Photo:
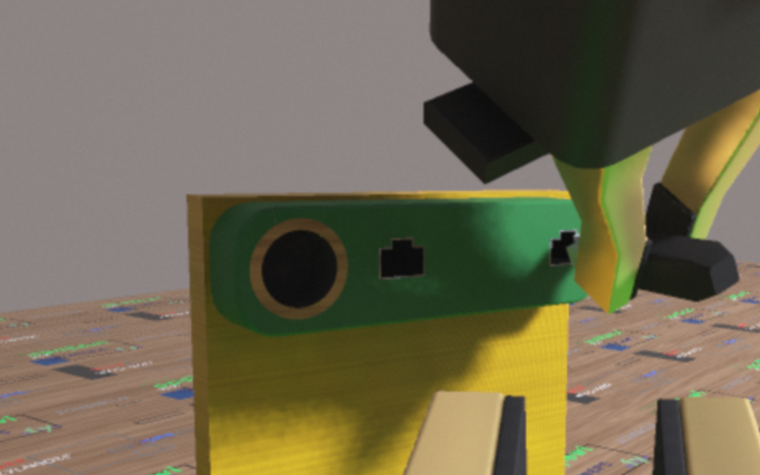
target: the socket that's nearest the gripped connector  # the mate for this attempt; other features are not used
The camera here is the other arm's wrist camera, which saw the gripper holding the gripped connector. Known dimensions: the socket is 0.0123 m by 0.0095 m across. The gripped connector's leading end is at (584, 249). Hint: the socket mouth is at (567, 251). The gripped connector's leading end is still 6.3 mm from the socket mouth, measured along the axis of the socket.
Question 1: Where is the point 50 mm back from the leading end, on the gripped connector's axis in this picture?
(704, 271)
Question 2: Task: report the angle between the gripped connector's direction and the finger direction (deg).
52 degrees
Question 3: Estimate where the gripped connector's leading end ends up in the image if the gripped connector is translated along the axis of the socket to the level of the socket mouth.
(570, 247)
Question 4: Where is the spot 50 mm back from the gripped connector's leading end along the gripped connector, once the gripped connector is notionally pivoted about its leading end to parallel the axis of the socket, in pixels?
(713, 270)
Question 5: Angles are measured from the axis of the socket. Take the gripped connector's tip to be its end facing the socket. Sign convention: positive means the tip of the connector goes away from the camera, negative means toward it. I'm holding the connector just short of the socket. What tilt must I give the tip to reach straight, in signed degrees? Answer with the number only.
-4
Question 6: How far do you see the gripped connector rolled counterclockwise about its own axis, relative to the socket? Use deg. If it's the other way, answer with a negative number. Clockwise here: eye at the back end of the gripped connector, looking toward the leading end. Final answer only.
23
